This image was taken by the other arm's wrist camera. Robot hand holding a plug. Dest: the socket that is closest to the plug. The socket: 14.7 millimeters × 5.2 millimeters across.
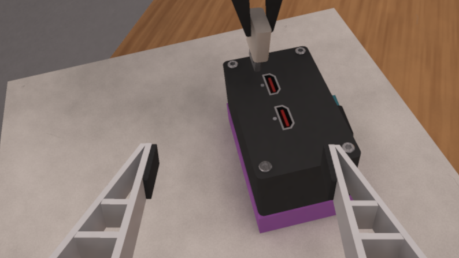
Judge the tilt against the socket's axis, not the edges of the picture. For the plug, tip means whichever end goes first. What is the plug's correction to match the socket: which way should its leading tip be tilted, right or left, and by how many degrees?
Right, 6 degrees
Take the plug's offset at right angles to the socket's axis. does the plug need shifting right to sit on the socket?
yes
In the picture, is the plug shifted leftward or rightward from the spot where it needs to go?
It's shifted leftward.
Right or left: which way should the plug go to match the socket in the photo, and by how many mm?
Right, 8.4 mm
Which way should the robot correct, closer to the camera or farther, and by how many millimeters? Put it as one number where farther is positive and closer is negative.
-1.7 mm
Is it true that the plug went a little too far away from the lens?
Yes
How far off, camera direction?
1.7 mm too far from the camera.
